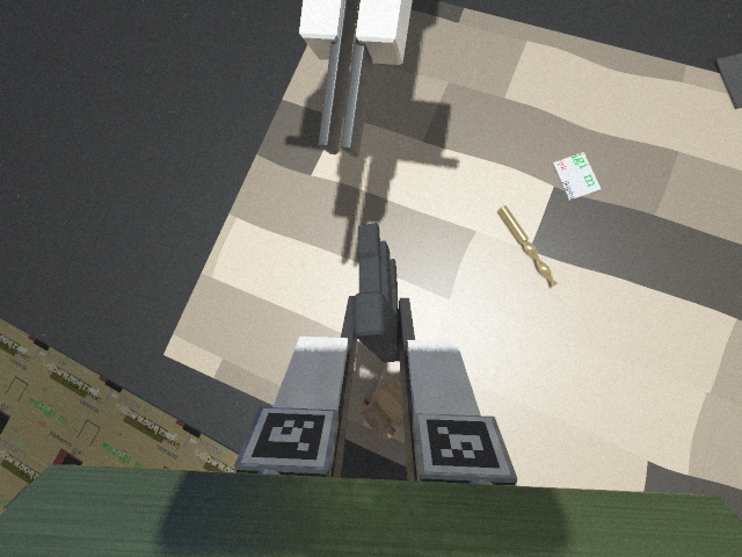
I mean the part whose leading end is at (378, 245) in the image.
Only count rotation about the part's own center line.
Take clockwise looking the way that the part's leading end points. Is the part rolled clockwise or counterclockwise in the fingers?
counterclockwise

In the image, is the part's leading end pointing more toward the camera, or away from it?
away

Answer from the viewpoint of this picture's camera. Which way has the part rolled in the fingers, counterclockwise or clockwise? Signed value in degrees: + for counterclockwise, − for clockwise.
15

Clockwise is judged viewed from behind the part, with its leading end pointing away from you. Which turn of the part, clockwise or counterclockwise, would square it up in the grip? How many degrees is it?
15 degrees clockwise
